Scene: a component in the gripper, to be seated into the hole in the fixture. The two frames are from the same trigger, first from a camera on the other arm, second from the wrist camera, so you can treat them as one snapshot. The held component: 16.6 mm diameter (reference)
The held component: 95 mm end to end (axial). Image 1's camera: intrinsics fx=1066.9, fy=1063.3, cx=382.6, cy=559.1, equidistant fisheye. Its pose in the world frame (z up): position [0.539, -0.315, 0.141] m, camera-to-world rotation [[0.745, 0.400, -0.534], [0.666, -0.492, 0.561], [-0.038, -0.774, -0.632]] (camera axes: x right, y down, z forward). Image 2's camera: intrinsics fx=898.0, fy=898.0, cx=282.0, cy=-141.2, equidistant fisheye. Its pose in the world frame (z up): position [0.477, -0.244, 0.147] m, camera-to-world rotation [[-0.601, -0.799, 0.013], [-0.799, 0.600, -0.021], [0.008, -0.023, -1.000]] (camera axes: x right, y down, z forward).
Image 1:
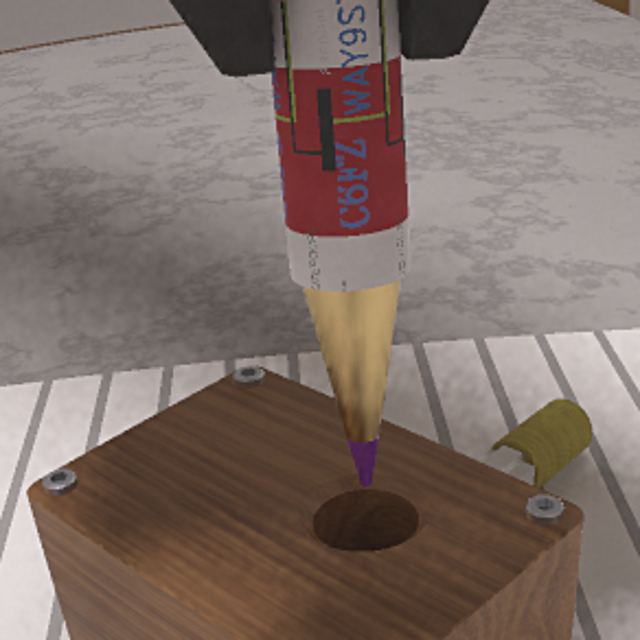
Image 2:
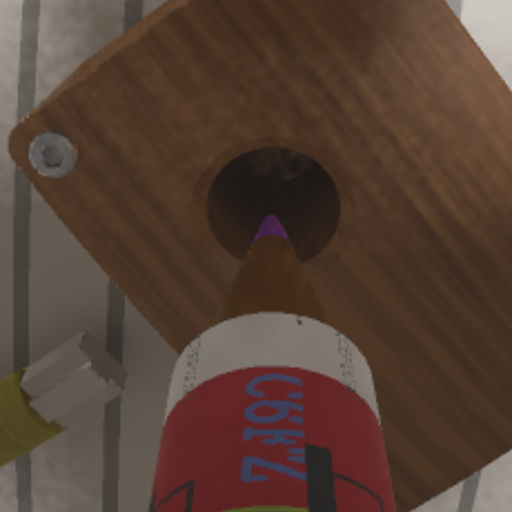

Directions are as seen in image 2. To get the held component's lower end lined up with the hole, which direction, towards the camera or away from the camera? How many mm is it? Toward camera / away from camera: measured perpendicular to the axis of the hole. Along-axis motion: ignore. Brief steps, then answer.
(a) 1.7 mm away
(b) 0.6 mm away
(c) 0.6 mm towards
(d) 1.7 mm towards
Image 2: leading end at (271, 220), hole at (273, 215)
Image 1: leading end at (366, 484), hole at (365, 510)
Let g be the gap along the axis, d the offset away from image 2's camera, and s the offset to the right in image 2
s ≈ -0.2 mm
In image 2 it looks 0.7 mm out along the axis: 0.36 g + 0.93 d = 0.7
In image 1 it looks 4.1 mm out along the axis: 0.8 g + 0.59 d - 0.08 s = 4.1
Solving: g = 6.4 mm, d = -1.7 mm
So: a
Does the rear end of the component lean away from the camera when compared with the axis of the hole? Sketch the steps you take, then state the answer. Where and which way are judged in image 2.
If it were straight, the component would be seen about 22° from end-on
It's seen about 25° from end-on
Its rear end leans 25 - 22 = 3° away from the camera, so its leading end points towards the camera
So: yes
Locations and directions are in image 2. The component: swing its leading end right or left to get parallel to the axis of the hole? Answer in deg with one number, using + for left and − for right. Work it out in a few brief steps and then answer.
Leading end at (271, 220)
30 mm back along its center line: (271, 362)
If it were straight, that would be at (270, 345)
The difference has a component of 1.5 px right
At about 11.66 px/mm, that's 1.5 / 11.66 = 0.1 mm
Its rear end leans asin(0.1 / 30) = 0° that way
So: 0
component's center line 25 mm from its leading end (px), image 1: (355, 334)
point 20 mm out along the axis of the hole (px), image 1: (358, 402)
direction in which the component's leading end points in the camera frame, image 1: [0.05, 0.81, 0.58]
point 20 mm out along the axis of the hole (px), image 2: (273, 283)
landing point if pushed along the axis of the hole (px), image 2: (271, 202)
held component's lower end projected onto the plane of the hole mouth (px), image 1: (368, 516)
